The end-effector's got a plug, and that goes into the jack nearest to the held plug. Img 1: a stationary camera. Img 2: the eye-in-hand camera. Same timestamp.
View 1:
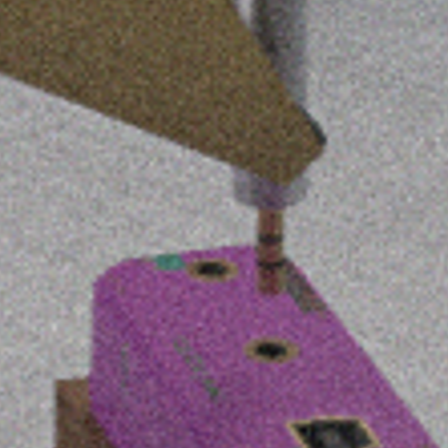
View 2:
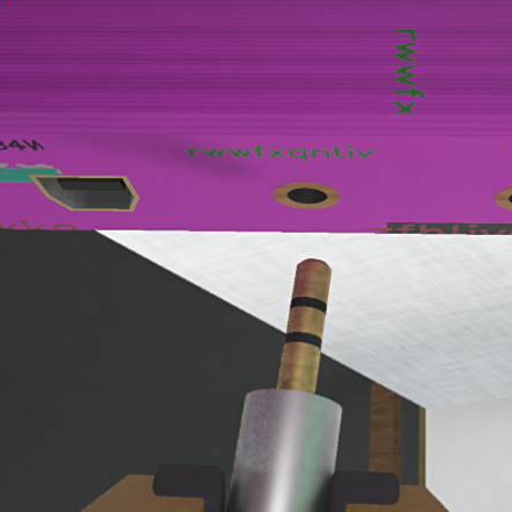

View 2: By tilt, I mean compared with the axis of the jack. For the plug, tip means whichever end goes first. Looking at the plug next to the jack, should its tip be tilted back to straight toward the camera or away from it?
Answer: Its tip should be tilted back toward the camera.

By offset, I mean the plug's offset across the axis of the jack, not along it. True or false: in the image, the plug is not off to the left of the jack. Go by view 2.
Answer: True

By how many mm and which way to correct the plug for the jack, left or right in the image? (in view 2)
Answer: 1.1 mm left

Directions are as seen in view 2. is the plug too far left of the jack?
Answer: no

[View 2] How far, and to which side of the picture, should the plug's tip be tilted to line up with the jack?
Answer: 5° to the left

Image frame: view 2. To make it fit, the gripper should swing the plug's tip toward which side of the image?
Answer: Left

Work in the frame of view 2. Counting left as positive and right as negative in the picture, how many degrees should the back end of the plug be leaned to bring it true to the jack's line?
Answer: -5°
